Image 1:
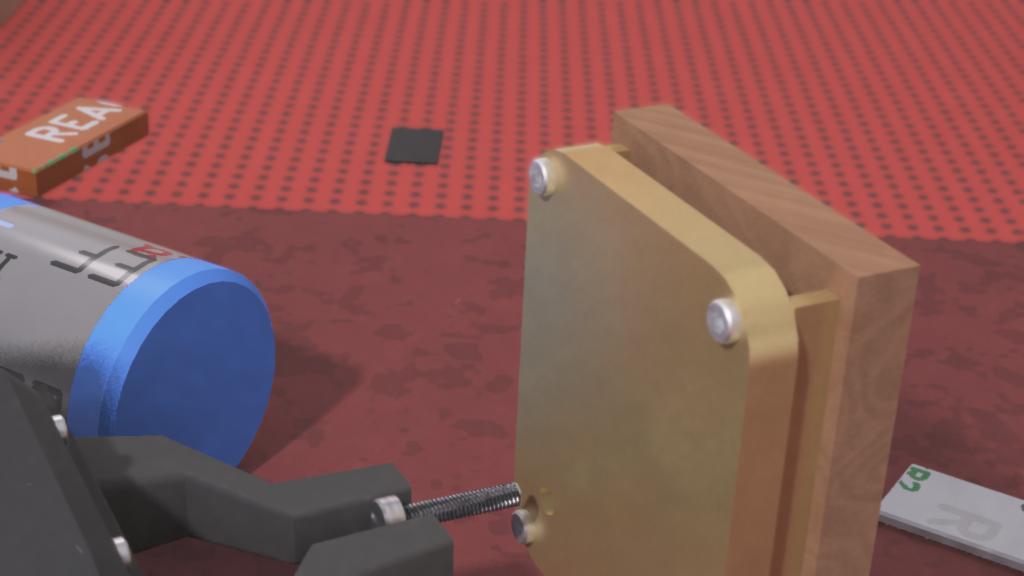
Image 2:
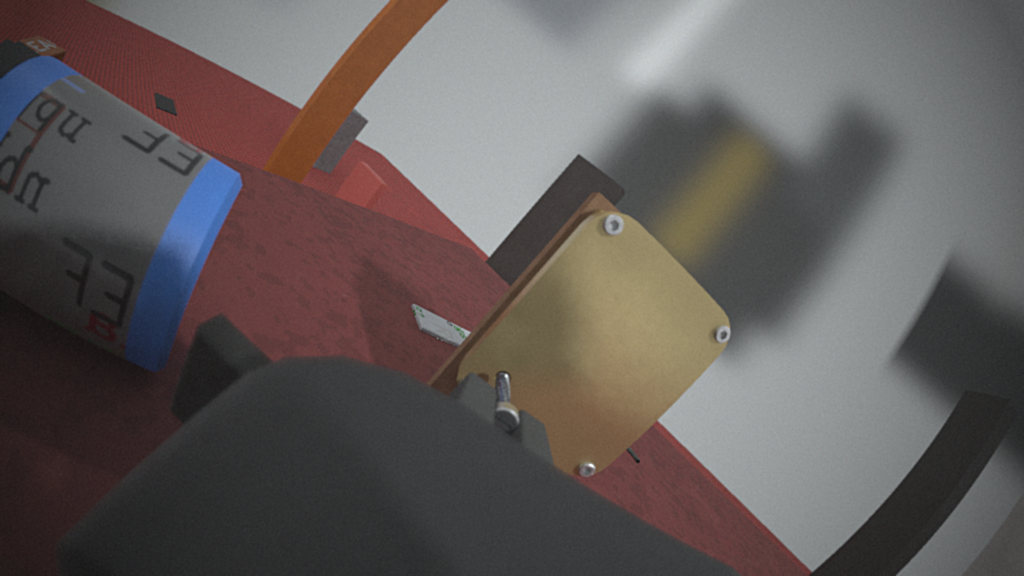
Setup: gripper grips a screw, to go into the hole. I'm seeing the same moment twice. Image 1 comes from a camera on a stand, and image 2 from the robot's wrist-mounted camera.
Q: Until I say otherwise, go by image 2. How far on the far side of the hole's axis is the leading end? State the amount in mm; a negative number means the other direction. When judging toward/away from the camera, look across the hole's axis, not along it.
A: -2.1

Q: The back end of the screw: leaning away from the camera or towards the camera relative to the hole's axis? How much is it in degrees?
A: Towards, 1°

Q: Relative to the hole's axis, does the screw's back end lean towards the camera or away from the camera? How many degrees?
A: Towards, 1°
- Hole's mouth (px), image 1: x=547, y=500
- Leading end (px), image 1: x=516, y=493
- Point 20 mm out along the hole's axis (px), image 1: x=433, y=527
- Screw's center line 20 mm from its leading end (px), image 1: x=401, y=518
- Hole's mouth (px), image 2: x=502, y=378
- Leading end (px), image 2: x=502, y=379
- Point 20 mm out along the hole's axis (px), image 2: x=501, y=412
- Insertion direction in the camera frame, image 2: [-0.01, -0.23, 0.97]
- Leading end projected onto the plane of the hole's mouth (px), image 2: x=502, y=371
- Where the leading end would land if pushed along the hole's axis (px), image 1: x=543, y=487

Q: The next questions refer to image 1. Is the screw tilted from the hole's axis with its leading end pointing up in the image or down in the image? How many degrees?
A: Down, 1°

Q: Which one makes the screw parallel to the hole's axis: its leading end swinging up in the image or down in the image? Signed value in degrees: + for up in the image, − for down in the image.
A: 1
